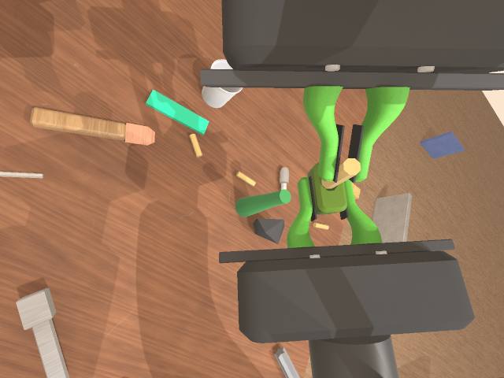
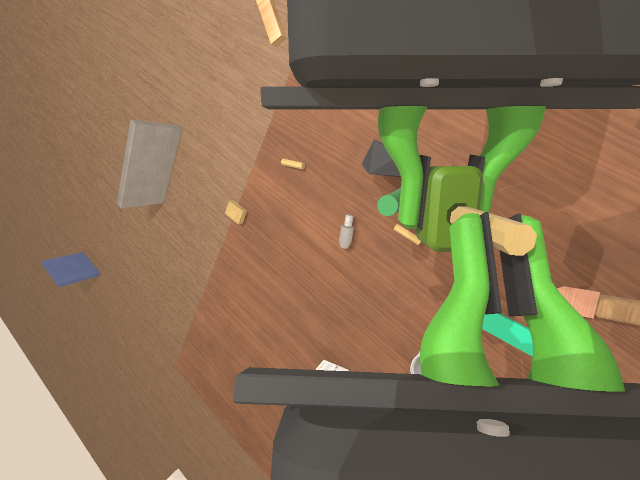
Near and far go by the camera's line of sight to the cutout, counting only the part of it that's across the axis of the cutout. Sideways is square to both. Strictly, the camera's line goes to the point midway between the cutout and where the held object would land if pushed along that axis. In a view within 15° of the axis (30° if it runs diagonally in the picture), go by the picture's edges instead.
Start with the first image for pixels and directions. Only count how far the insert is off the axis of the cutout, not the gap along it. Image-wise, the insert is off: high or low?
High
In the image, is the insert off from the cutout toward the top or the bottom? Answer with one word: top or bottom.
top
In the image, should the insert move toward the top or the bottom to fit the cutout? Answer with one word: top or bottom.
bottom
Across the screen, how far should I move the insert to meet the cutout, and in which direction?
1 mm to the right
